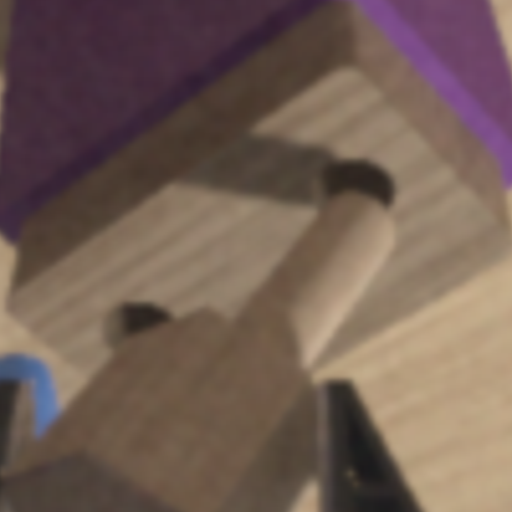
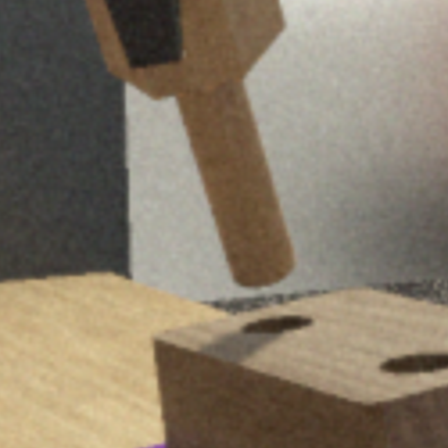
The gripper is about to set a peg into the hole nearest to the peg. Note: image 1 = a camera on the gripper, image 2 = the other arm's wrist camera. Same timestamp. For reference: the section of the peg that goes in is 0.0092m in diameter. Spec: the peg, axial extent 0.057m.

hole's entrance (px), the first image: [353, 193]
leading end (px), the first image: [358, 227]
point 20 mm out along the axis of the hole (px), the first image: [360, 302]
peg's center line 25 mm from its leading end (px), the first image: [266, 348]
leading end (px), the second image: [264, 267]
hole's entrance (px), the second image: [277, 324]
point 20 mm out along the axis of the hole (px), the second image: [261, 180]
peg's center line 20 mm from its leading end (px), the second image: [227, 146]
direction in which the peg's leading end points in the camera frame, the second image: [0.25, 0.75, 0.61]
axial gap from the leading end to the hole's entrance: 8.0 mm
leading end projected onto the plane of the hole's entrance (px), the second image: [270, 324]
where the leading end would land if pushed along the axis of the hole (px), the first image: [355, 186]
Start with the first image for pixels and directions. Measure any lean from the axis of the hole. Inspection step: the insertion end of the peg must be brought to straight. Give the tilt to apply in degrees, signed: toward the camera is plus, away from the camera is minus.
7.2°
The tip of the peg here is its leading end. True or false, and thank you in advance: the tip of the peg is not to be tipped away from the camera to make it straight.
True
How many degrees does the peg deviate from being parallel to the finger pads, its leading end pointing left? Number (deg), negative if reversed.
-25.4
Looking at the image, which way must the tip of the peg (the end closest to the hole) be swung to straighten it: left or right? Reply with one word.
left
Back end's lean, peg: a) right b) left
b
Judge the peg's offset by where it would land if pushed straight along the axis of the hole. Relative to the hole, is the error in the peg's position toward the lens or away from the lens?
Toward the lens
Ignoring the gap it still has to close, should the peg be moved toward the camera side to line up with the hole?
No
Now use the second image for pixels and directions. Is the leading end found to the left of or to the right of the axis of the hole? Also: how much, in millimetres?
left, 1.0 mm
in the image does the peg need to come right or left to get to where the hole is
right
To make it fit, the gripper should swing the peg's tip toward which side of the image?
Left
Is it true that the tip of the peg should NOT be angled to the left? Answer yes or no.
no
